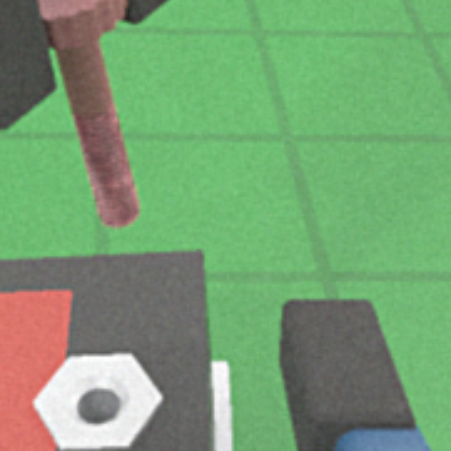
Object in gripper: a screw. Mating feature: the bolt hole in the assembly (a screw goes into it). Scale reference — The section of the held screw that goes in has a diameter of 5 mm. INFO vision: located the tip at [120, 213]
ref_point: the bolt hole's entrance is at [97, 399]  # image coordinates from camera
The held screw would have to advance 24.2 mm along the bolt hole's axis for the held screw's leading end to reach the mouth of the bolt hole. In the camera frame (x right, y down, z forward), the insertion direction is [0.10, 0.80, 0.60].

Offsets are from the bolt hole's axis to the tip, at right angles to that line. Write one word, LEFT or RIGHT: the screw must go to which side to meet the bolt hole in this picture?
LEFT
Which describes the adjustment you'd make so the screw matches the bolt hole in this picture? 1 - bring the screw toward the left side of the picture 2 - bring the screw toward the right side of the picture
1
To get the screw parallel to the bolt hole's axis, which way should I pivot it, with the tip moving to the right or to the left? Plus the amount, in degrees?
left, 5 degrees
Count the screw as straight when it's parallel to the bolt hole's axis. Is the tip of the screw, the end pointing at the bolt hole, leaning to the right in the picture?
Yes
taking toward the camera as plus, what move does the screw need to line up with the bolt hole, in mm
+6.8 mm
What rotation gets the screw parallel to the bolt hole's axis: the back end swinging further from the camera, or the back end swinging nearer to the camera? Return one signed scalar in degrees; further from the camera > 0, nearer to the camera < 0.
+2
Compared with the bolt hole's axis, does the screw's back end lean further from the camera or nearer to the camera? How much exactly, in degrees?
nearer, 2 degrees
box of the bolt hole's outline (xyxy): [74, 381, 120, 418]
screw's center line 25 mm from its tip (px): [76, 45]
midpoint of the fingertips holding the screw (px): [72, 47]
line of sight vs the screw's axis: 46 degrees
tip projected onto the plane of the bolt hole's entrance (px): [139, 350]
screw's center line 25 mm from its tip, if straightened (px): [95, 36]
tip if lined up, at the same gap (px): [73, 262]
